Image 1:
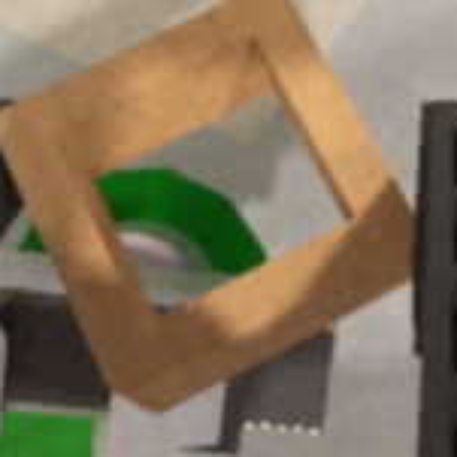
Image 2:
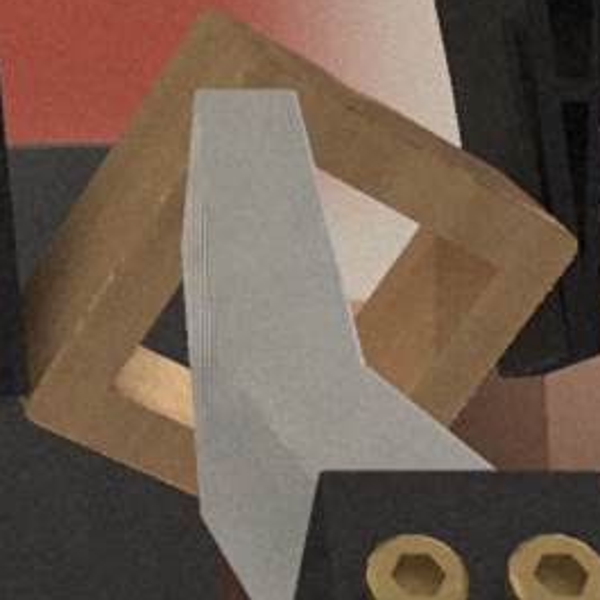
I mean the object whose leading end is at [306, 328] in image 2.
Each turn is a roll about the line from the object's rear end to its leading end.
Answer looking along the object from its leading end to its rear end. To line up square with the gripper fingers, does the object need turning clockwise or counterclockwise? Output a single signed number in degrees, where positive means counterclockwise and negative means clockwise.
+30

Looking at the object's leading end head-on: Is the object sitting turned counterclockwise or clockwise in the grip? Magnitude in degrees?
Clockwise, 30 degrees

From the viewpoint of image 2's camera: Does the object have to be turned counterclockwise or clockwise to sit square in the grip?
Counterclockwise

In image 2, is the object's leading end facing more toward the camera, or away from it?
Toward

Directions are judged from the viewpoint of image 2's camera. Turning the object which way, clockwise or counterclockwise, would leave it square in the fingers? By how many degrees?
Counterclockwise, 30 degrees
